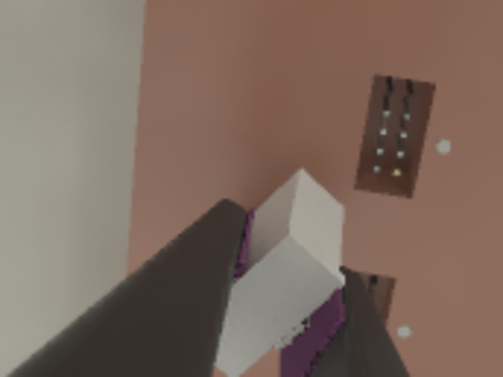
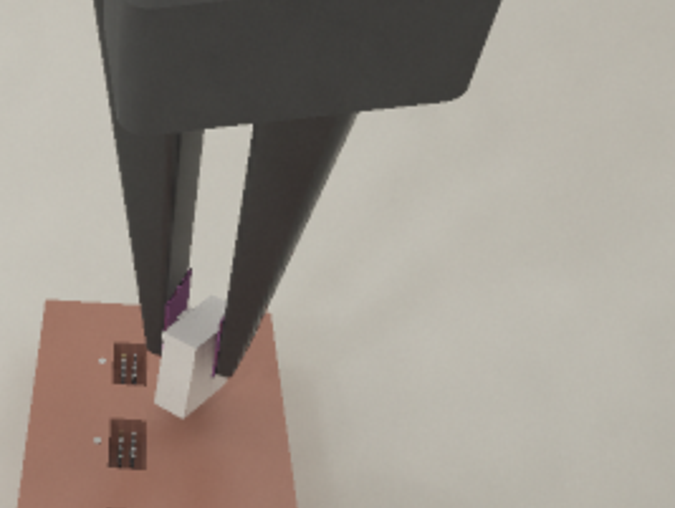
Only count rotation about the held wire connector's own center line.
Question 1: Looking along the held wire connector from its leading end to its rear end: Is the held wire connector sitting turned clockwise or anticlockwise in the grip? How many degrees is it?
Anticlockwise, 13°

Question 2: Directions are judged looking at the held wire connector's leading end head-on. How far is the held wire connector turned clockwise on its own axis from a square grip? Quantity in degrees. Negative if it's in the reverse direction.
-13

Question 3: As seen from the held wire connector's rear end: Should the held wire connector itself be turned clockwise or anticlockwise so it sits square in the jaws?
Anticlockwise

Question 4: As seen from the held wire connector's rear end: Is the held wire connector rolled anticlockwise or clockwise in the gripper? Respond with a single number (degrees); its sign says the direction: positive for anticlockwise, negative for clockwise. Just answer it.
-13
